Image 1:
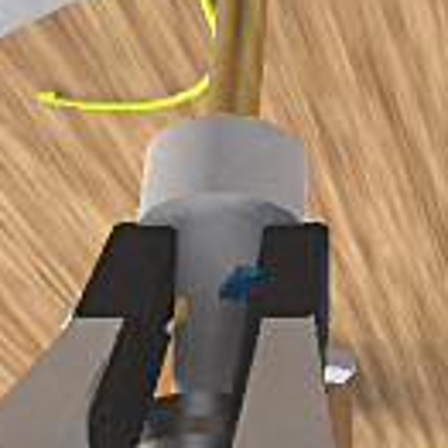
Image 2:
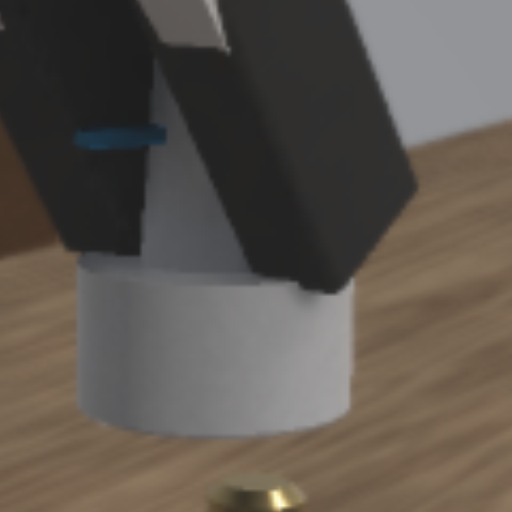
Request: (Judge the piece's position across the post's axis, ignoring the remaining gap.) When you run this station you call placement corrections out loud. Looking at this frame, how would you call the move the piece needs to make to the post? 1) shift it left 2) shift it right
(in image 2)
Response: 2
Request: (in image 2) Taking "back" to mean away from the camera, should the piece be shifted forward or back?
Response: back
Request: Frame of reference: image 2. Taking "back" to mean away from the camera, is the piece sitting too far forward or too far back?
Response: too far forward
